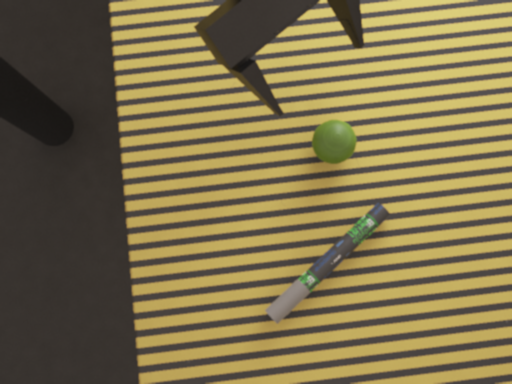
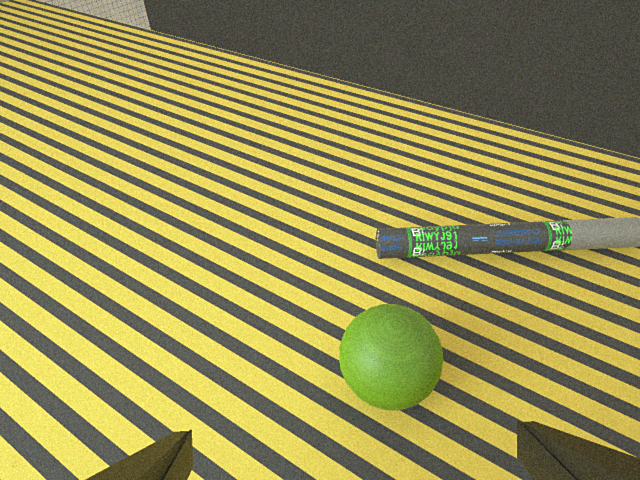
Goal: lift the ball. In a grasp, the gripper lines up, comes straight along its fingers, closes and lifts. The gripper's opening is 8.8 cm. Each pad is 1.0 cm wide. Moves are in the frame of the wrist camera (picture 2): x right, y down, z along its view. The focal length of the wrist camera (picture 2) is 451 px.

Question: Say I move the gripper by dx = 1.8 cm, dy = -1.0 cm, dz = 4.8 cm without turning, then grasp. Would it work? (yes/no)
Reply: yes

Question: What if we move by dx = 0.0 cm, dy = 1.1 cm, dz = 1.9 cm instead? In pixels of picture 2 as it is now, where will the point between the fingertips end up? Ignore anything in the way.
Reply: (350, 451)

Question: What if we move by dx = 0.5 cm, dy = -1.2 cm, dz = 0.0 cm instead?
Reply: (374, 399)

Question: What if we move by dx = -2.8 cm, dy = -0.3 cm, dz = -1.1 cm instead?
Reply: (244, 451)

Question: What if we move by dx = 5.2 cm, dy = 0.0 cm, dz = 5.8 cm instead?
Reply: (473, 378)

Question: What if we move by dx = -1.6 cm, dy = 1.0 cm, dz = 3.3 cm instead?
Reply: (300, 428)
